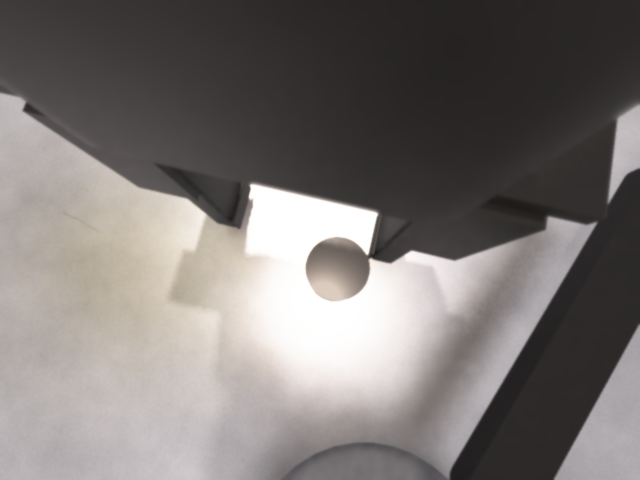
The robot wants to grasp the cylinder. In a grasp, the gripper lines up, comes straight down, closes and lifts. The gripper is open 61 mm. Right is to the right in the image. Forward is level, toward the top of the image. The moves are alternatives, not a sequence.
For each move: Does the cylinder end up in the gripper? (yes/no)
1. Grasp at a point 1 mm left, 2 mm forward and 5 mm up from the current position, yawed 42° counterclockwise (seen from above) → no
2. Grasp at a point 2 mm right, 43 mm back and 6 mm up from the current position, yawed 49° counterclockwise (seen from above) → no
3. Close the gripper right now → no
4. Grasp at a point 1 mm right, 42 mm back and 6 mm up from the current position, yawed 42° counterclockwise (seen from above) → no
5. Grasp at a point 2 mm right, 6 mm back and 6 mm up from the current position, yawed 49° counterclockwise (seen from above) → no
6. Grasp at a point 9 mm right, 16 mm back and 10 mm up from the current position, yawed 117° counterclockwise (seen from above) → yes
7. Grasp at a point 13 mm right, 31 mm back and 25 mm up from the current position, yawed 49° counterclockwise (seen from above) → no
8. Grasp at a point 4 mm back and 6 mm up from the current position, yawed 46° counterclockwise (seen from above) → no
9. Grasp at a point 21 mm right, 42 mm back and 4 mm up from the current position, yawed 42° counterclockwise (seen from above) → no
